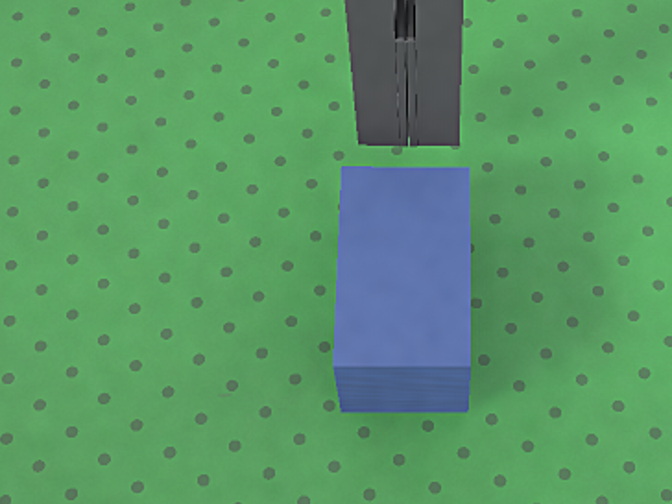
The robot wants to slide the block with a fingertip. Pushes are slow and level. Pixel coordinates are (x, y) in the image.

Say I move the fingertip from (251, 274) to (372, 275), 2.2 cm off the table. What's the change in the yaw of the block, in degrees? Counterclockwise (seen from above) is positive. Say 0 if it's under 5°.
0

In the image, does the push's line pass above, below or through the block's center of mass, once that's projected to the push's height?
Through it

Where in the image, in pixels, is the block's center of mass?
(405, 290)

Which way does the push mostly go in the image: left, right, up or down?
right
